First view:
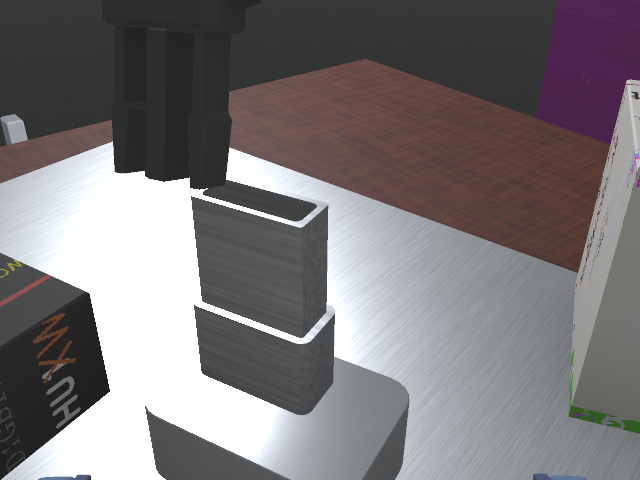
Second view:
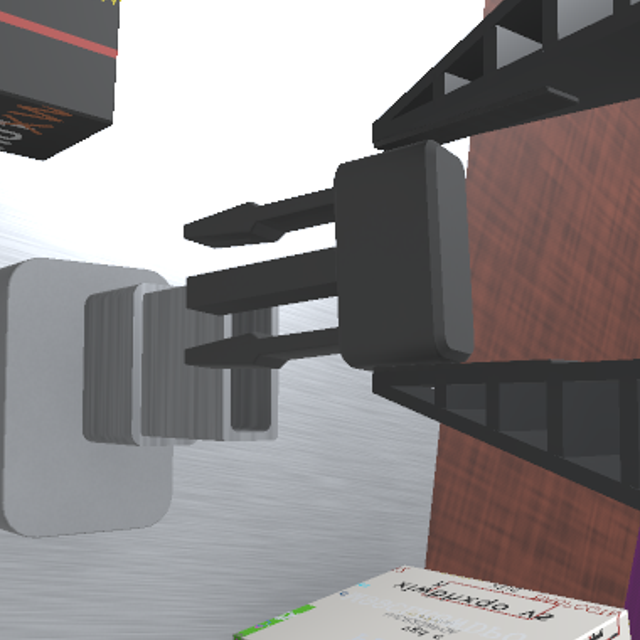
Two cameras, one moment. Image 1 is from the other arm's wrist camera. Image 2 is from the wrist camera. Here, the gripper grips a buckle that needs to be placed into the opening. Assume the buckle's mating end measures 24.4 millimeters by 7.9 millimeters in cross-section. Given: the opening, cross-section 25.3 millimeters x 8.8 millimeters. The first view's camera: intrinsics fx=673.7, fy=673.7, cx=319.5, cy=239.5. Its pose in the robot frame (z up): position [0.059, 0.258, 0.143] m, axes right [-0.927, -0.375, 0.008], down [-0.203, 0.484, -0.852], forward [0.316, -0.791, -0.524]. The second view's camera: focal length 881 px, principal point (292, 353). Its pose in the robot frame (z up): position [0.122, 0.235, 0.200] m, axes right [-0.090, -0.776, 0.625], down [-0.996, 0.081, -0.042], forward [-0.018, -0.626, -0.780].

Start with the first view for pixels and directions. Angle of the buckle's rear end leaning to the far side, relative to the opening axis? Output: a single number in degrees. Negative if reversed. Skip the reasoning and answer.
16
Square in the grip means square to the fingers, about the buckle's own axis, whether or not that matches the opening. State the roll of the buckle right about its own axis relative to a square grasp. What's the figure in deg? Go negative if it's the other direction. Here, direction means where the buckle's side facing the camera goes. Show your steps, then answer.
Across its tip, its midline runs from (128, 170) to (213, 187)
Square in the fingers, that would run from (126, 170) to (215, 186)
So it's rolled about 3° left
Final answer: -3
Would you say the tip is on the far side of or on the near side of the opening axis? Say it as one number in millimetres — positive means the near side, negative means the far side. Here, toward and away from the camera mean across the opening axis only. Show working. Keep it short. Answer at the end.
The first view: tip at (169, 178), opening at (258, 199)
The second view: tip at (200, 297), opening at (251, 360)
Let g be the gap along the axis, d the offset away from the first view's camera, and s the offset to the right in the first view
s ≈ -17.7 mm
In the first view it looks 4.8 mm out along the axis: 0.88 g + 0.47 d + 0.03 s = 4.8
In the second view it looks -10.2 mm across the axis (down is positive): -0.55 d + 0.83 s = -10.2
Solving: g = 10.4 mm, d = -8.2 mm
Final answer: 8.2
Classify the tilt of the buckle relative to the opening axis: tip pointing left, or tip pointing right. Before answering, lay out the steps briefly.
Tip at (169, 178)
30 mm back along its center line: (172, 16)
If it were straight, that would be at (149, 20)
The difference has a component of 20.1 px right
At about 5.77 px/mm, that's 20.1 / 5.77 = 3.5 mm
Its rear end leans asin(3.5 / 30) = 7° that way, so its tip points left
Final answer: left
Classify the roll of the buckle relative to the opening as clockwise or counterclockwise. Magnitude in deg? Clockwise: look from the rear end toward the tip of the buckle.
3° clockwise
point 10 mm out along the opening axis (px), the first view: (256, 157)
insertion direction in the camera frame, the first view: [-0.01, 0.85, 0.52]
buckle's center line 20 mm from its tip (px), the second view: (307, 277)
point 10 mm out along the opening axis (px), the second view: (286, 357)
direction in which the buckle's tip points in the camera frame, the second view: [-0.82, 0.11, 0.56]
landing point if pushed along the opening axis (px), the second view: (166, 303)
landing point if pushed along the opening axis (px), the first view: (174, 224)
